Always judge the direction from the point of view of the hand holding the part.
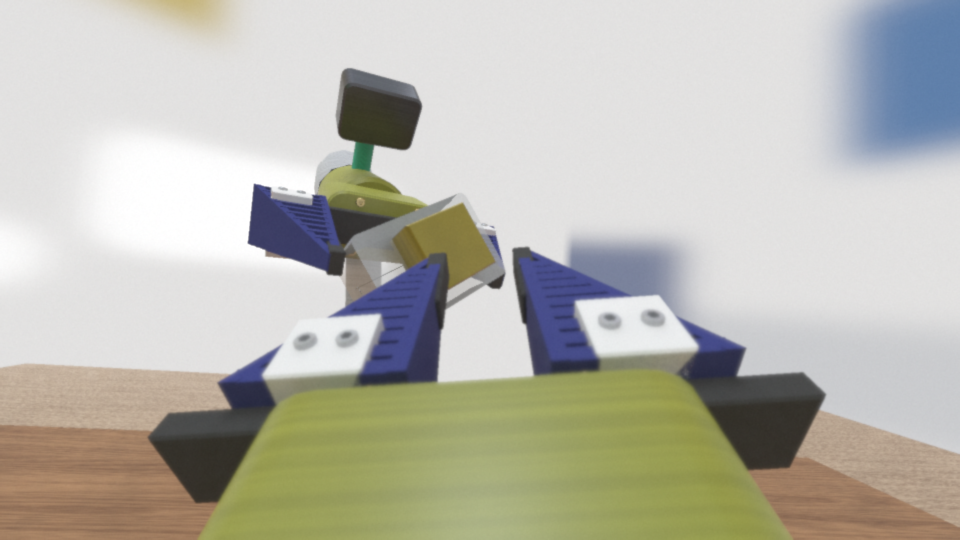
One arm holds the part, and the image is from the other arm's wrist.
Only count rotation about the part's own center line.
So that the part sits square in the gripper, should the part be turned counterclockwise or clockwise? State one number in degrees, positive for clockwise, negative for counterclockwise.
-31
